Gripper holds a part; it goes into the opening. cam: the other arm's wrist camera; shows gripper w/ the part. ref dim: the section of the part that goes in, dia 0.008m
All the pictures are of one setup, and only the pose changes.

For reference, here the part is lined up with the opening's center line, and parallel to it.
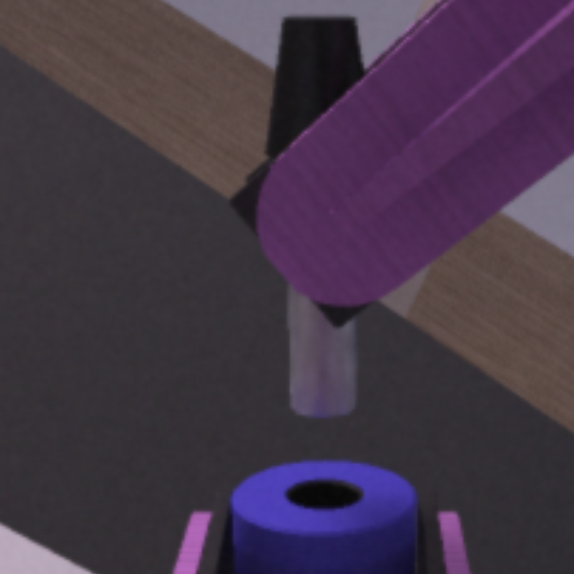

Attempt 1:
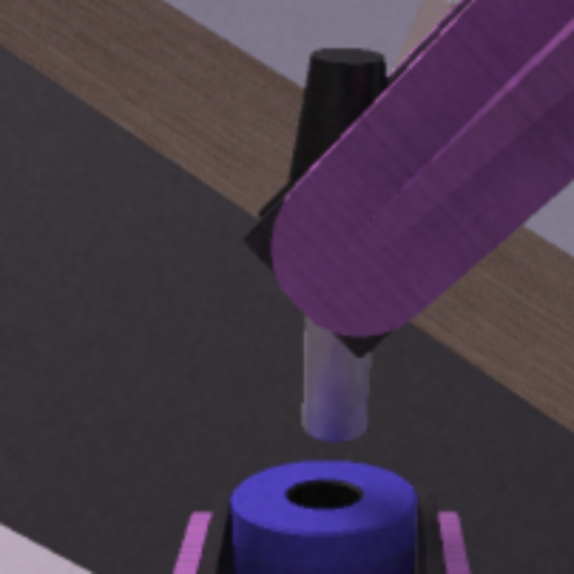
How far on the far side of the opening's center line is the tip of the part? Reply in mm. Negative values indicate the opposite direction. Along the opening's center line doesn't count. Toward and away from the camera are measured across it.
1
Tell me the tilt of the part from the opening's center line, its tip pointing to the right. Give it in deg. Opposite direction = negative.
-2
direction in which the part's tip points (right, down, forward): [-0.04, 0.85, 0.53]

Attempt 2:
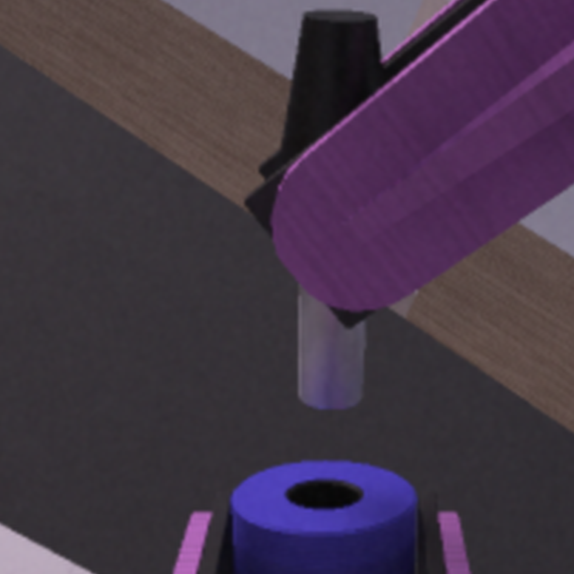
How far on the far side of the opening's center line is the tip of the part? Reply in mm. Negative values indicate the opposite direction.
2
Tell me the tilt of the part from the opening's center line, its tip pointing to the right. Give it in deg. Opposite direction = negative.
-2
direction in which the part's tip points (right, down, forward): [-0.03, 0.86, 0.50]
